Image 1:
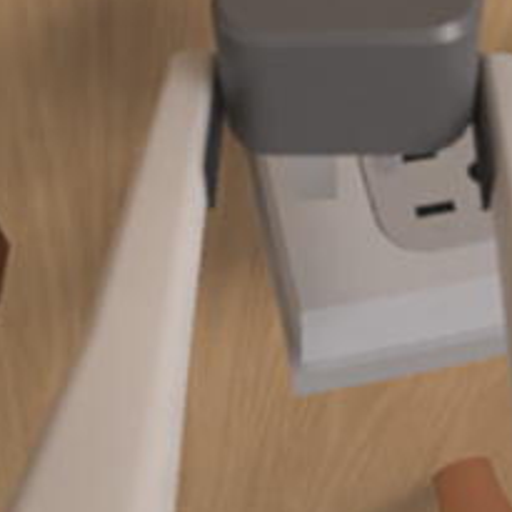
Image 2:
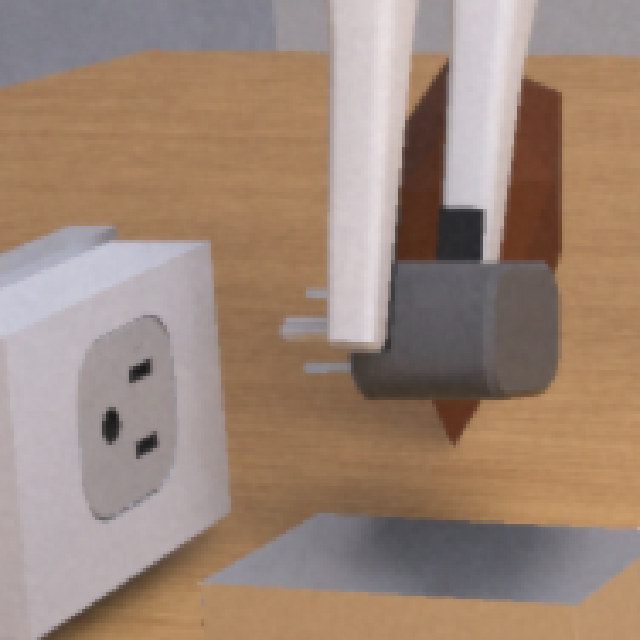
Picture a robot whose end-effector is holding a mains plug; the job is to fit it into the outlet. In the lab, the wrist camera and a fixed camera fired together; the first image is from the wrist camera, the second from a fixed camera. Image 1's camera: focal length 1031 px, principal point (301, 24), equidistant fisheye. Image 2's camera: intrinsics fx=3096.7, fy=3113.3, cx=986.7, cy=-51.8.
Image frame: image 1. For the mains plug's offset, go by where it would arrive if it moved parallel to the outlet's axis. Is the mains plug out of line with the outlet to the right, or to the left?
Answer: left
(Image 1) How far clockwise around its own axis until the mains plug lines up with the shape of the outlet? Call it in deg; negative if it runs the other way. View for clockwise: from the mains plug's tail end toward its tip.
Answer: -13
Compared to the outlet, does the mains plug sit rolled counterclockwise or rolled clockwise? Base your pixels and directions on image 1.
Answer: clockwise
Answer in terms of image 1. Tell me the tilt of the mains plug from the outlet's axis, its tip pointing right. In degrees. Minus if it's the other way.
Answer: 2
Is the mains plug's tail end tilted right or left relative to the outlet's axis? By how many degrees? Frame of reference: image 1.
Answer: left, 2°
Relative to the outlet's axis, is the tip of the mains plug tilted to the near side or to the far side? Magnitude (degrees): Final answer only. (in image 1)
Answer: far side, 1°
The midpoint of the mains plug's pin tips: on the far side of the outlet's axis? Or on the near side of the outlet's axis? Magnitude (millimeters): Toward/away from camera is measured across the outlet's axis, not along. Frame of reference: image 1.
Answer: near side, 16.2 mm
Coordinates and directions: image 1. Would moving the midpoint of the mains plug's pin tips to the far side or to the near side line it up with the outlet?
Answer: far side
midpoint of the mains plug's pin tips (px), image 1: (350, 165)
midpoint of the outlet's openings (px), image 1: (452, 177)
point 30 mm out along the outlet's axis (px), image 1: (471, 66)
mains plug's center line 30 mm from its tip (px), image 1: (347, 34)
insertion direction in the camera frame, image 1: [0.00, 0.71, 0.70]
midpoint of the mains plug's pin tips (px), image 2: (299, 330)
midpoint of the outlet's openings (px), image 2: (128, 416)
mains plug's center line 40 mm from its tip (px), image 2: (521, 329)
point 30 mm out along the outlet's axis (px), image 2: (294, 418)
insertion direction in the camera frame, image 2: [-0.97, 0.02, 0.23]
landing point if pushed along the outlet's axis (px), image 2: (187, 330)
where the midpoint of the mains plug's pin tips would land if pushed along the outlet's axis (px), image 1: (346, 237)
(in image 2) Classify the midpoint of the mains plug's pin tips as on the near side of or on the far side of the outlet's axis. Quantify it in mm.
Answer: far side, 19.2 mm
